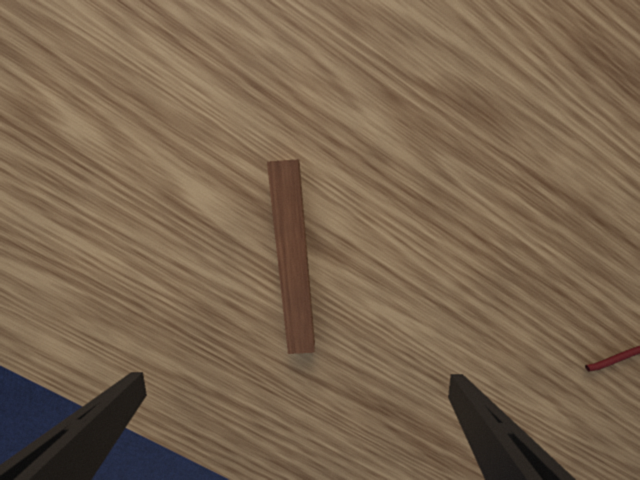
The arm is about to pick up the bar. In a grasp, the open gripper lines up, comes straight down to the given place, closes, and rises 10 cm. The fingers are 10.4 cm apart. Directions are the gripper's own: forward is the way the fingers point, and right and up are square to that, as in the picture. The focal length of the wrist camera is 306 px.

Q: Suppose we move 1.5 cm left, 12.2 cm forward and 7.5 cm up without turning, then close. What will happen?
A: It's held firmly, and lifts cleanly.

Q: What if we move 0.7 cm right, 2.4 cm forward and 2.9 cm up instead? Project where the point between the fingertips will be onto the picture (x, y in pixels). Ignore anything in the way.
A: (316, 279)

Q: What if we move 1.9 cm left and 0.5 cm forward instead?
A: (243, 374)
